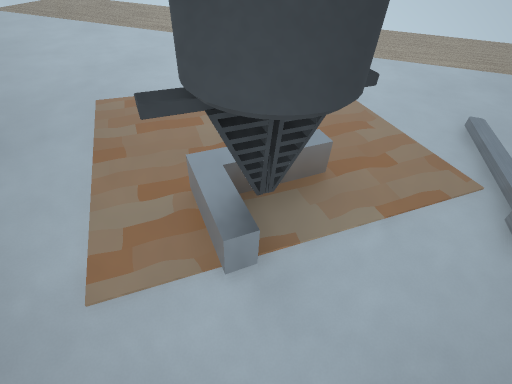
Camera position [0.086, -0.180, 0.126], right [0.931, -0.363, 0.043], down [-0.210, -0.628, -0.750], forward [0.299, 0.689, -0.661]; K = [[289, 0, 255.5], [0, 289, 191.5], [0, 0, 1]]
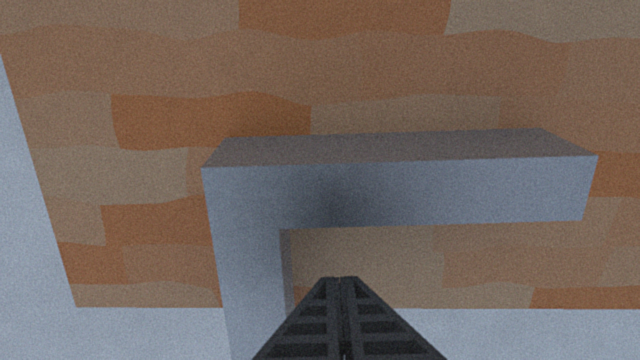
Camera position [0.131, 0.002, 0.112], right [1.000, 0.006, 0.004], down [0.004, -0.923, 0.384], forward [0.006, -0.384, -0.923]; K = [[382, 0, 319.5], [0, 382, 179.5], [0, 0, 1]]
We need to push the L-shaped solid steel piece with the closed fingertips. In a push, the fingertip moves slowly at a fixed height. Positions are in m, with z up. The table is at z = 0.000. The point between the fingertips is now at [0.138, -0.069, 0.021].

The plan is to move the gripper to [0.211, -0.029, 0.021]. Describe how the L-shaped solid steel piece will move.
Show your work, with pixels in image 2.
The push goes from [339, 287] to [634, 157].
In image 2, it goes mostly right.
The center of mass is at [338, 217]. Projected to the push's height, it's at [340, 231].
The push's line passes below the center of mass.
Pushing right, below the center of mass, turns it counterclockwise.
Answer: It slides, and turns counterclockwise by about 10° (seen from above).

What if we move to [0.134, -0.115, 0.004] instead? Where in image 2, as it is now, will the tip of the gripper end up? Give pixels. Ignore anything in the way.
[323, 357]

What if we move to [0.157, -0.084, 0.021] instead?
[402, 326]

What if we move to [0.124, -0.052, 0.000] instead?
[294, 201]
